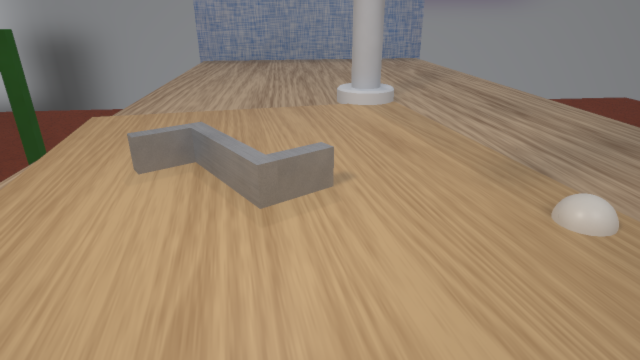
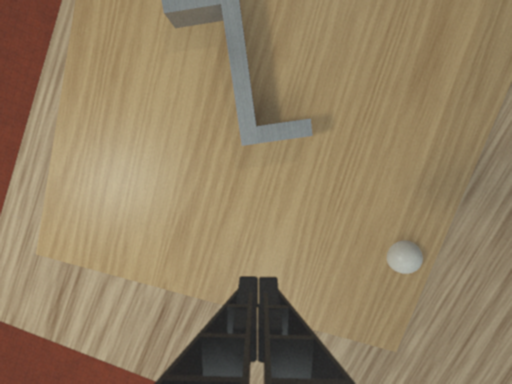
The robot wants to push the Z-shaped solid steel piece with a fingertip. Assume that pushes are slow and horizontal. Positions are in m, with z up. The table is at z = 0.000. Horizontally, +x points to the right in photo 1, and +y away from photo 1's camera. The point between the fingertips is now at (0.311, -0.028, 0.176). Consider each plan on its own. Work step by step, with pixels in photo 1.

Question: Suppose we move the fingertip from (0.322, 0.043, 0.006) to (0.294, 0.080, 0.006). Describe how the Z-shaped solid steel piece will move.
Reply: Center of mass: (226, 158)
Path: (340, 188) to (305, 170)
Looking along the push, its line passes 0.052 m right of the center of mass.
Pushing on the right turns it counterclockwise.
Answer: It slides, and turns counterclockwise by about 10° (seen from above).

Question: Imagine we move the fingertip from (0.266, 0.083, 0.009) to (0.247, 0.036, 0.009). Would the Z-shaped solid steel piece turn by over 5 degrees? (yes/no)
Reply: Center of mass: (226, 158)
Path: (271, 165) to (238, 188)
Looking along the push, its line passes 0.032 m left of the center of mass.
Pushing on the left turns it clockwise.
Answer: yes

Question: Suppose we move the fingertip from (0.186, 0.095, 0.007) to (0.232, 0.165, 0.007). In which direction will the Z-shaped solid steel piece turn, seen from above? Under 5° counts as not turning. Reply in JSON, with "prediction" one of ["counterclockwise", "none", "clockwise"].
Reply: Center of mass: (226, 158)
Path: (180, 163) to (247, 139)
Looking along the push, its line passes 0.045 m left of the center of mass.
Pushing on the left turns it clockwise.
Answer: {"prediction": "clockwise"}

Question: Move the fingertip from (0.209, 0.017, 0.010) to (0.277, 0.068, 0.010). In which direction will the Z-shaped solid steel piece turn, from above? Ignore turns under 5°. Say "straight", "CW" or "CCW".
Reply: Center of mass: (226, 158)
Path: (175, 198) to (282, 170)
Looking along the push, its line passes 0.037 m right of the center of mass.
Pushing on the right turns it counterclockwise.
Answer: CCW
